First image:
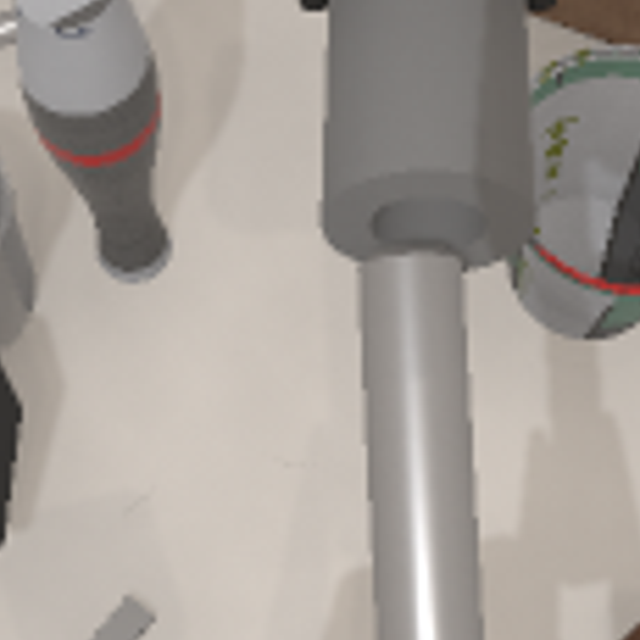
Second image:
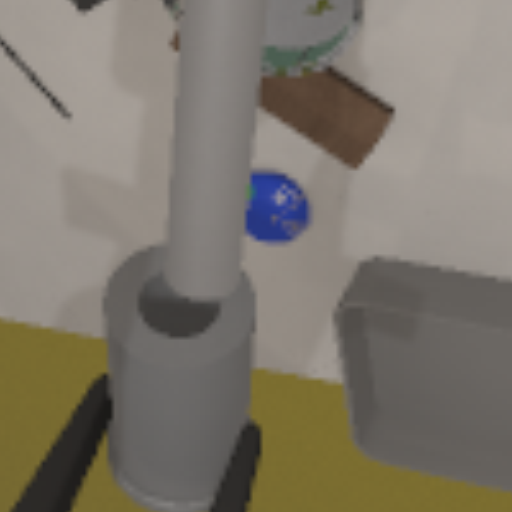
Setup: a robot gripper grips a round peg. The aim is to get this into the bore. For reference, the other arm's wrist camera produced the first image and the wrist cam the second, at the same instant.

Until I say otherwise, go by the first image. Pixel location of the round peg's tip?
(409, 255)

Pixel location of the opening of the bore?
(428, 225)

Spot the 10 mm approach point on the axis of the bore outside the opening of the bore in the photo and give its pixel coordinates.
(429, 322)

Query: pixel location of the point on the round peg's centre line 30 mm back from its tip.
(426, 572)

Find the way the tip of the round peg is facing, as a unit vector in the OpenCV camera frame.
[-0.06, -0.98, 0.17]

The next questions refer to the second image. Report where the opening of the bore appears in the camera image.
(179, 302)

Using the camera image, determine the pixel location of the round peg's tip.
(201, 281)

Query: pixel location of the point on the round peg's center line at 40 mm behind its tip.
(224, 11)

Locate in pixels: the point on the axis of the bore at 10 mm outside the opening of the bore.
(179, 258)

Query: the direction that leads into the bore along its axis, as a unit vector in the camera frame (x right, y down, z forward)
[-0.05, 0.65, 0.76]

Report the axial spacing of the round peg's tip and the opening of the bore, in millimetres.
1.3 mm

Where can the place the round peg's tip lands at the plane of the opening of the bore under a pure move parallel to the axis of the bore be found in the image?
(201, 287)

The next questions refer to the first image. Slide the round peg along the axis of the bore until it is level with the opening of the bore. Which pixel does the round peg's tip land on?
(409, 243)

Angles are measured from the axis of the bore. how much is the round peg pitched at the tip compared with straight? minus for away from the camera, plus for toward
+16°

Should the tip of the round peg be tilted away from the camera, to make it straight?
Yes

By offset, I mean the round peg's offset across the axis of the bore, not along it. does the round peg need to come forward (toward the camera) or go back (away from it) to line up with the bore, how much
forward, 3.4 mm

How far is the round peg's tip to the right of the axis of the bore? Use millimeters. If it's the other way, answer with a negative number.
-1.8

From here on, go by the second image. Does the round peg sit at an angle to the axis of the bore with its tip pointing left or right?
Left

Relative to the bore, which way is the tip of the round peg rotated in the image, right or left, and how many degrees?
Left, 3 degrees

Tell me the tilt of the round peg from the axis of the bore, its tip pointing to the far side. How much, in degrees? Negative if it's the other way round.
-16

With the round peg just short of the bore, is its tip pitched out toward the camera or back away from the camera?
Out toward the camera
